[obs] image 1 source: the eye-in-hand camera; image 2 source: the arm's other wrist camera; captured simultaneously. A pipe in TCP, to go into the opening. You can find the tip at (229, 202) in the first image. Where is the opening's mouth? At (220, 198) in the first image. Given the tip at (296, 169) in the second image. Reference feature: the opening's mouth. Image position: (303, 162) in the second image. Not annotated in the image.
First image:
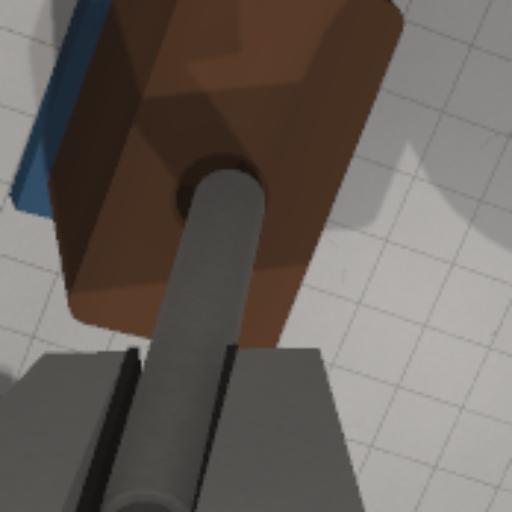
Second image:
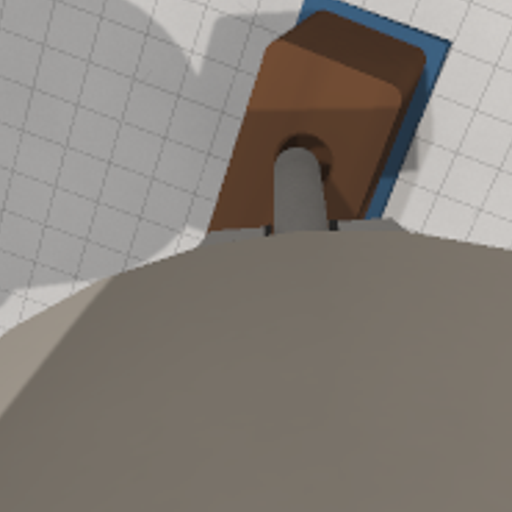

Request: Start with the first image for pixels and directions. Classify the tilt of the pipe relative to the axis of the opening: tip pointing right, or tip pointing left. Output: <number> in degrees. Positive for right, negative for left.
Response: 14

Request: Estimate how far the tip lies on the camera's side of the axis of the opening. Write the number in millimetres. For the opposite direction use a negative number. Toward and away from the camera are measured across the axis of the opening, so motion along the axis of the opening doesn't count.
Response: 0.3
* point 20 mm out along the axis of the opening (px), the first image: (250, 274)
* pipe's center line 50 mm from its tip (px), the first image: (169, 442)
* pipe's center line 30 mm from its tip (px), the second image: (301, 226)
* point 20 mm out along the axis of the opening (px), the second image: (274, 198)
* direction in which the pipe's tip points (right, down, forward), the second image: [-0.03, -0.37, 0.93]
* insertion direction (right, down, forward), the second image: [0.22, -0.38, 0.90]
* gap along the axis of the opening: 2.5 mm
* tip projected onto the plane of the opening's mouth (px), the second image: (300, 165)
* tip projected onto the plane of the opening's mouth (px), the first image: (226, 193)
